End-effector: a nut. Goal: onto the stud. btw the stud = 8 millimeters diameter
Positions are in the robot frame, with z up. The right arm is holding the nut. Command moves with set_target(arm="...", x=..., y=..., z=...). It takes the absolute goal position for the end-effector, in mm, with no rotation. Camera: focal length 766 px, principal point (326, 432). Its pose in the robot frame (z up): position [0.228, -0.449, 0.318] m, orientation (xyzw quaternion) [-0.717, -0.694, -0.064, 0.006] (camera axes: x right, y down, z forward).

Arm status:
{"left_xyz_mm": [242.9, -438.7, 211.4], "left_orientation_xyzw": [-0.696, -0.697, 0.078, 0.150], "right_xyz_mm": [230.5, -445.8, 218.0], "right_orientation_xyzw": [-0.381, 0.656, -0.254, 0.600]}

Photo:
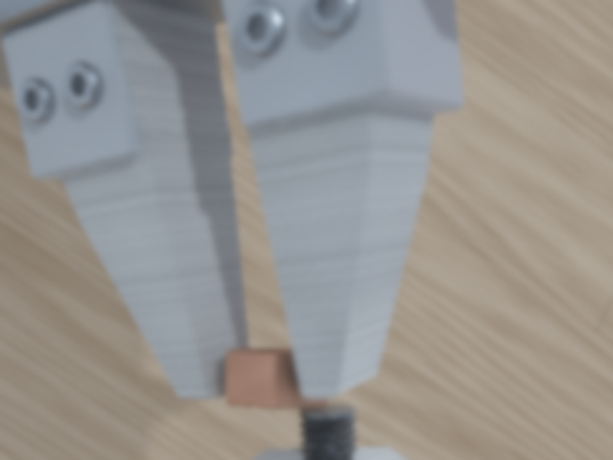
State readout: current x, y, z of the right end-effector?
[230.5, -445.8, 218.0]

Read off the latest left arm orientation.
[-0.696, -0.697, 0.078, 0.150]
